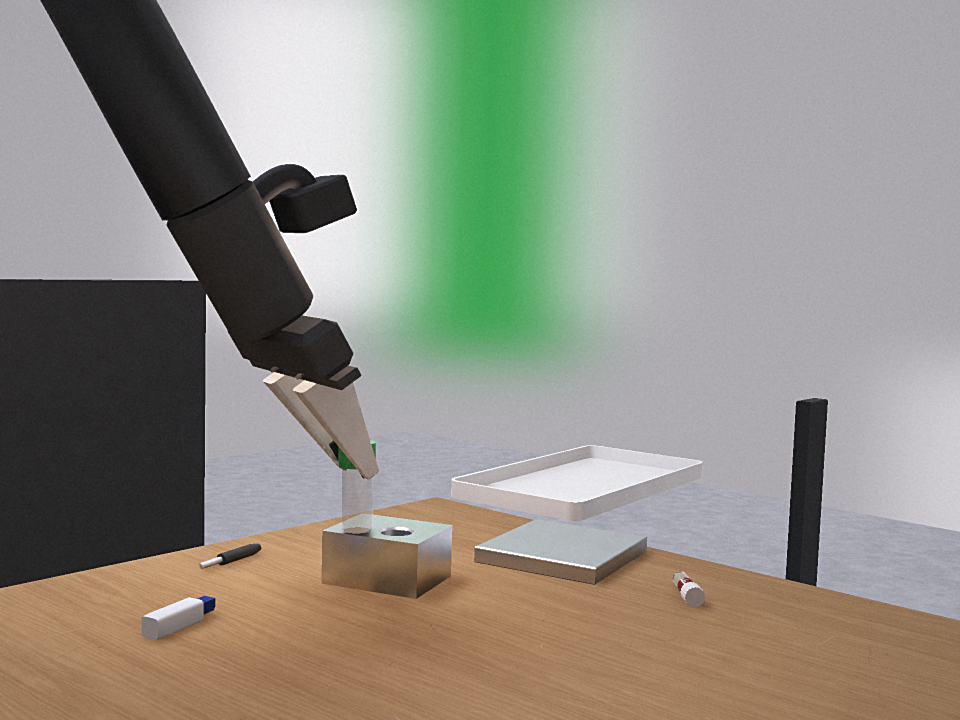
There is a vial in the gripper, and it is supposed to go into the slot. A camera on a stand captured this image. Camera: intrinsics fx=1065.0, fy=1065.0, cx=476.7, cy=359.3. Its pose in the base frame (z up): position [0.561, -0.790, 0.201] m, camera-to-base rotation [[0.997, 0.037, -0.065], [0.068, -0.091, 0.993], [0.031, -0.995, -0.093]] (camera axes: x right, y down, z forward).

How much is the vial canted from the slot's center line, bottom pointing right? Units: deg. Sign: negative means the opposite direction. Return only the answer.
+1
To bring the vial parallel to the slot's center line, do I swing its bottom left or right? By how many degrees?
1° left
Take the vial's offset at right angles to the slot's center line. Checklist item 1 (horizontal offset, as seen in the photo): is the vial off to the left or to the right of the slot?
Left
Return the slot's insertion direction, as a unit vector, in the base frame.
[0.00, 0.00, -1.00]
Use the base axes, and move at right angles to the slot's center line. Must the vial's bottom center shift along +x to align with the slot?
Yes
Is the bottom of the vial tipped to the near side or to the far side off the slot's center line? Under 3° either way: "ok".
ok
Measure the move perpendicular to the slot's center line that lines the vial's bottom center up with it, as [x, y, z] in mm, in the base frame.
[23.9, 3.0, 0.0]
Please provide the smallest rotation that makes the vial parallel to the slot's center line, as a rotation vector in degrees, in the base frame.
[1, 1, 0]
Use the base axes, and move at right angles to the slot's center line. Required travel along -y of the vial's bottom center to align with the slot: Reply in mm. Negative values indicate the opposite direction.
-3.0
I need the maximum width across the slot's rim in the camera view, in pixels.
31
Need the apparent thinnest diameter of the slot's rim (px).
8
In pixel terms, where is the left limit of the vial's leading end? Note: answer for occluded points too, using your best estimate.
(343, 530)
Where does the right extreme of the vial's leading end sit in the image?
(371, 530)
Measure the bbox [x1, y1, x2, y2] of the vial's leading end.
[343, 527, 371, 533]
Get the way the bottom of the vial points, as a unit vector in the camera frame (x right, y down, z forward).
[-0.01, 1.00, 0.07]
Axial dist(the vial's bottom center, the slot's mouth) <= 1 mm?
Yes
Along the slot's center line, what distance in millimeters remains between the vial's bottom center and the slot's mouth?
0.4 mm
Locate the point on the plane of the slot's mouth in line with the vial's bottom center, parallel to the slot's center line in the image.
(357, 530)
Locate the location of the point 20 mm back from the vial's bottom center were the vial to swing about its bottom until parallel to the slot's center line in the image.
(357, 498)
